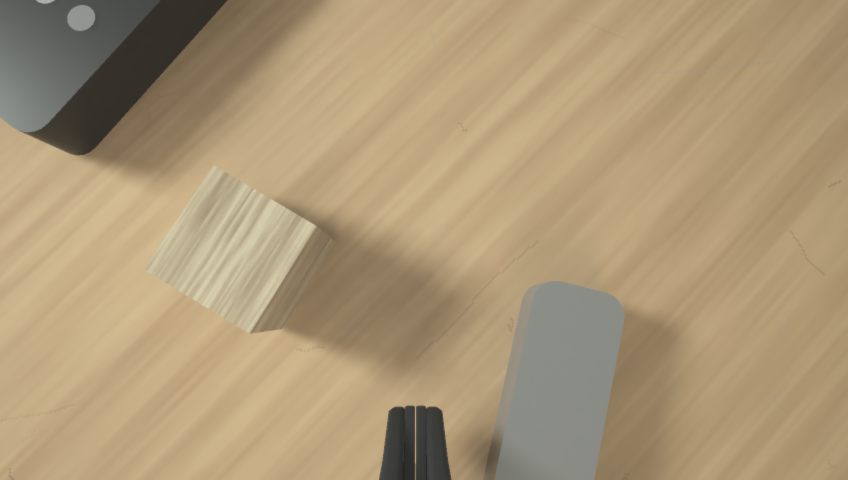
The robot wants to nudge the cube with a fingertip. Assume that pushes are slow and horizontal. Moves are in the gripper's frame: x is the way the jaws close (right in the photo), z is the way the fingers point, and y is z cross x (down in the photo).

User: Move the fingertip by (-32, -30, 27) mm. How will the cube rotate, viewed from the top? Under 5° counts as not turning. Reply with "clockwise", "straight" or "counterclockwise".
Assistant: counterclockwise

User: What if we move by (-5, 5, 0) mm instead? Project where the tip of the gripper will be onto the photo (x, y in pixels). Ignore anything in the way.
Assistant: (396, 426)

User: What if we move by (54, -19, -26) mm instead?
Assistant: (714, 474)

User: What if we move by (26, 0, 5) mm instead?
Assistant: (522, 397)
